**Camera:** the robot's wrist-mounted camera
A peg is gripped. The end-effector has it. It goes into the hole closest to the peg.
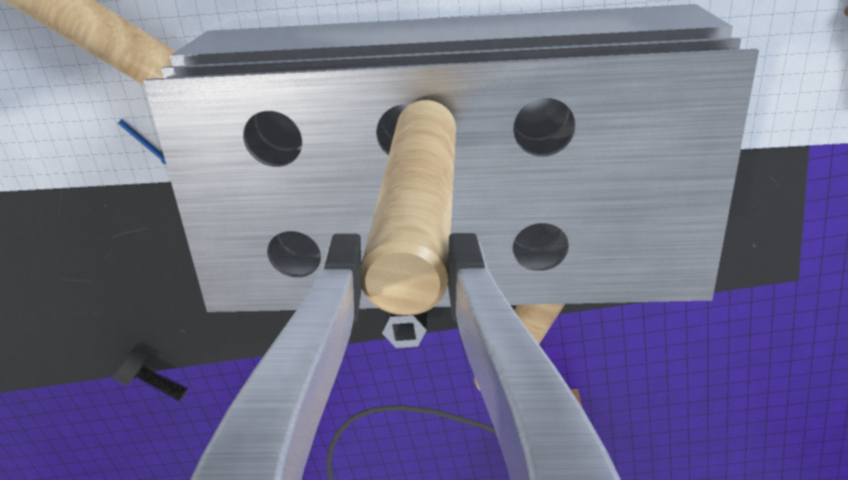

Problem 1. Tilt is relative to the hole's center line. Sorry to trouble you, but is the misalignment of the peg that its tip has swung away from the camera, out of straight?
No
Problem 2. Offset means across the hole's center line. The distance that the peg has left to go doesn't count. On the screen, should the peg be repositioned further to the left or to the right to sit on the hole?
It should be repositioned further to the left.
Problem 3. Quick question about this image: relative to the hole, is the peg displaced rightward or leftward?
It's displaced rightward.
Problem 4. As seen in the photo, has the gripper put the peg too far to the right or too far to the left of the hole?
It has put it too far to the right.
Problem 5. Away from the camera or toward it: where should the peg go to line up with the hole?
Away from it
